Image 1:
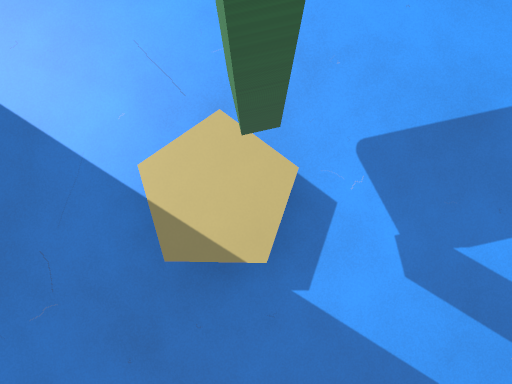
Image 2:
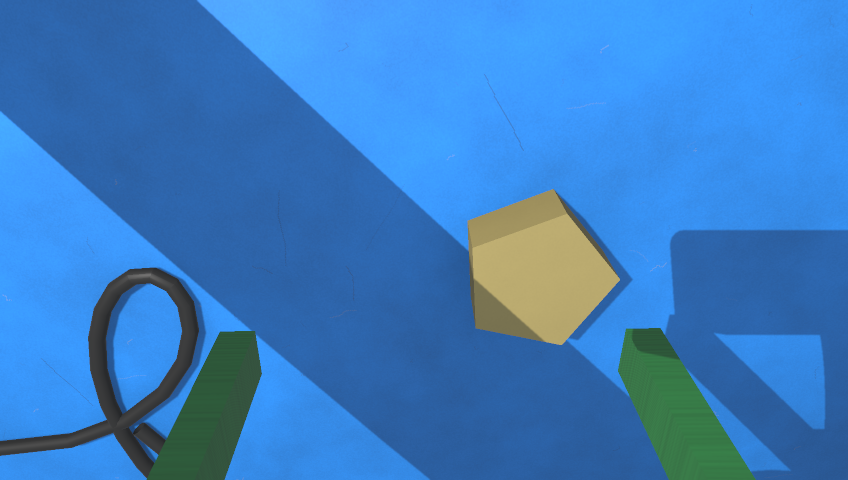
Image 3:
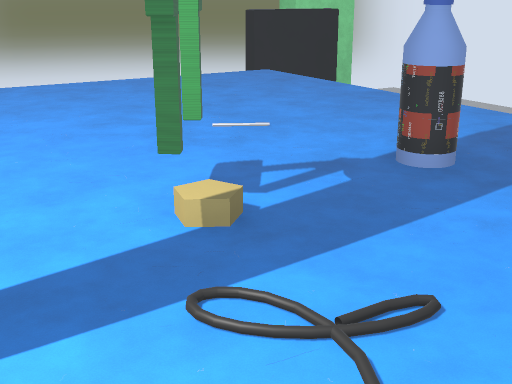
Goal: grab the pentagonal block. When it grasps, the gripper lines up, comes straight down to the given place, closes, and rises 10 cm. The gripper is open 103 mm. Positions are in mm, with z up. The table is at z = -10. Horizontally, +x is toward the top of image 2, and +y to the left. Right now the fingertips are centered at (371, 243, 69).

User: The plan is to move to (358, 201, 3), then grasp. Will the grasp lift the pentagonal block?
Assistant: Yes

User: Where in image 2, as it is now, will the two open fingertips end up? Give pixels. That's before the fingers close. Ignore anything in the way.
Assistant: (410, 273) and (670, 271)

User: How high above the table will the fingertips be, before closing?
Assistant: 13 mm
